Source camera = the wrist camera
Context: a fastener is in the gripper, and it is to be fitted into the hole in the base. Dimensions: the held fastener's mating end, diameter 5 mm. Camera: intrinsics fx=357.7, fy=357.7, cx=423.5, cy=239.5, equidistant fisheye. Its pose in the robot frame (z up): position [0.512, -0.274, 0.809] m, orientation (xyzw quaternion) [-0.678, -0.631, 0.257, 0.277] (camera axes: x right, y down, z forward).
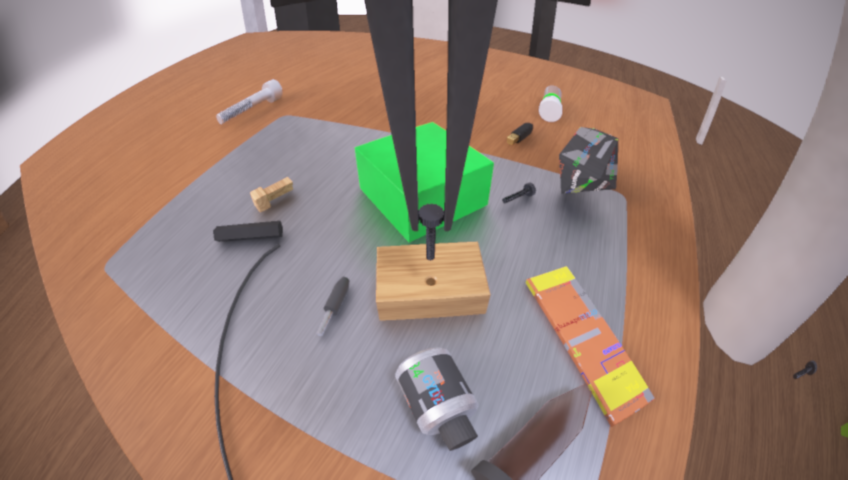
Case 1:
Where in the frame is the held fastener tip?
(430, 257)
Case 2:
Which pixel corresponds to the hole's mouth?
(431, 280)
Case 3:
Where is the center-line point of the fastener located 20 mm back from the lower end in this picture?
(430, 231)
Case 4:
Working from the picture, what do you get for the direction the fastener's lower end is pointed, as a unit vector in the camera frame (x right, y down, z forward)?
[0.00, 0.67, 0.74]
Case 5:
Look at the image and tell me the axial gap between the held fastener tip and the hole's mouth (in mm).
25.7
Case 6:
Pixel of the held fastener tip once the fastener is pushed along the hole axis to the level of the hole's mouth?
(429, 286)
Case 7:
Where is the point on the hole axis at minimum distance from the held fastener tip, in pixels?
(431, 251)
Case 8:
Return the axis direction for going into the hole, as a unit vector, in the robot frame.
[0.00, 0.00, -1.00]
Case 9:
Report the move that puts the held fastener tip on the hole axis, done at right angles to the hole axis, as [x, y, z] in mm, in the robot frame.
[-4.4, 1.2, 0.0]
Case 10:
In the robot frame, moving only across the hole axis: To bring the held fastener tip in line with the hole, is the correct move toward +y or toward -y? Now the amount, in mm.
1.2 mm +y
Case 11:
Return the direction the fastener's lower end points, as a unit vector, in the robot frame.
[-0.04, 0.00, -1.00]
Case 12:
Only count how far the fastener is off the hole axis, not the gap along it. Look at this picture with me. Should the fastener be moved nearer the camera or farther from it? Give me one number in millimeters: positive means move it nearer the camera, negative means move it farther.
-4.5 mm
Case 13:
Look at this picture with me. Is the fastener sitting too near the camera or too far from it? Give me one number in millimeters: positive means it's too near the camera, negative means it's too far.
+4.5 mm
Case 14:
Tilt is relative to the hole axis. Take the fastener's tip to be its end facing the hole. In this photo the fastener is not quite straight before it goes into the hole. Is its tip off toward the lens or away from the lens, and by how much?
Away from the lens, 2.3°
